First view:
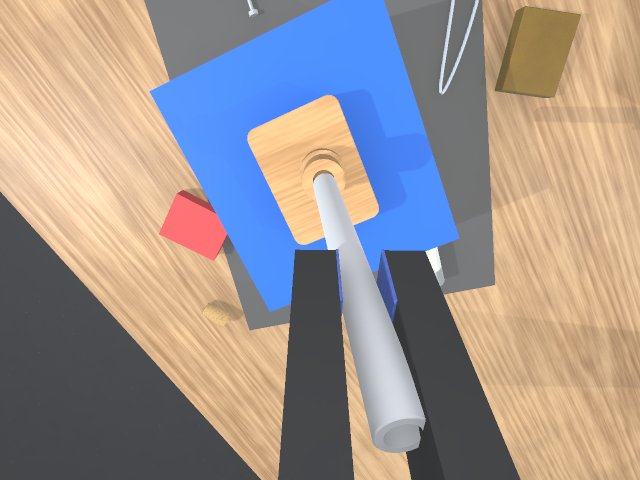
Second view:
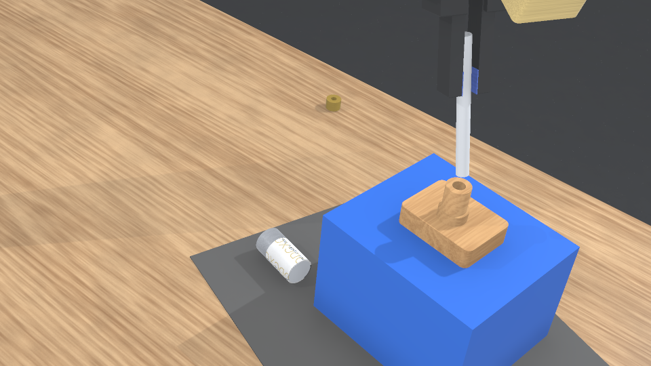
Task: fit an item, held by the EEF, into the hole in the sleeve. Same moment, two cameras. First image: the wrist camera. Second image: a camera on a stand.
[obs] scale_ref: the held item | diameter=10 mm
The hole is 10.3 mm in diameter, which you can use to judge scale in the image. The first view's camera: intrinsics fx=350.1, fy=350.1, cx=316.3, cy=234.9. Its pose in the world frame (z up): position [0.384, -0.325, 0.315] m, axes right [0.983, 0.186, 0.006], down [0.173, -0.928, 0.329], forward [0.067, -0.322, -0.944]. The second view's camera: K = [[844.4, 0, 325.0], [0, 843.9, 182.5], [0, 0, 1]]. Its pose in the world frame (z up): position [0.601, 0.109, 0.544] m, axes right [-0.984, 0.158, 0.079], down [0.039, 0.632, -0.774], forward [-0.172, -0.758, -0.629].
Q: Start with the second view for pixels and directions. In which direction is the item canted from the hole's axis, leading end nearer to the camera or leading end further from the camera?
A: Nearer
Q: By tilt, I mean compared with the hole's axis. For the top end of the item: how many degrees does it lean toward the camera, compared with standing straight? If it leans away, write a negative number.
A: -6°
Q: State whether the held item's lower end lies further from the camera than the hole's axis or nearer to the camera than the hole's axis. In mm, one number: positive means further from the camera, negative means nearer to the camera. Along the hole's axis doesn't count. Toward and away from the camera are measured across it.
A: -0.6
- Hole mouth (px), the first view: (323, 181)
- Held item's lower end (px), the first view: (324, 184)
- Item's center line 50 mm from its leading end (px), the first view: (343, 244)
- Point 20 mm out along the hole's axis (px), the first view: (325, 190)
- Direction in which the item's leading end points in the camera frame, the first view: [-0.10, -0.49, 0.86]
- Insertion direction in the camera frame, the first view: [-0.01, -0.33, 0.94]
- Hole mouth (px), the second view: (459, 185)
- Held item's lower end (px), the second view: (462, 173)
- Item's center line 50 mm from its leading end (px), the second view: (463, 113)
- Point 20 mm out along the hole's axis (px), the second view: (464, 164)
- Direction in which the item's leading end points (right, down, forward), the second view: [0.07, 0.86, 0.51]
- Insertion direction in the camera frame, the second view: [-0.08, 0.77, 0.63]
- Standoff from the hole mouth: 11.9 mm
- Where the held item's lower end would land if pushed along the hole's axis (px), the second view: (459, 186)
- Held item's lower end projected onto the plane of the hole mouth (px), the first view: (324, 179)
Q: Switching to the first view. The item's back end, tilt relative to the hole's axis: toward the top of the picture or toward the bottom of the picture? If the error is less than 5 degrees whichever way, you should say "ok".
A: Down
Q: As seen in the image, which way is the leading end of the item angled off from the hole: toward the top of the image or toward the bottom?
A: top
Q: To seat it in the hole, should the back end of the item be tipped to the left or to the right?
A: left
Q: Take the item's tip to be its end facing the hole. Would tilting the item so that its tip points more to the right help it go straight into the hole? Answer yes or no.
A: yes
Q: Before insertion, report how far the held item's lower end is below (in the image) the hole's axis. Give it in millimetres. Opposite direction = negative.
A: -0.7
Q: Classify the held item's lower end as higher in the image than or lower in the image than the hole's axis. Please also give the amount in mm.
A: Higher, 0.7 mm
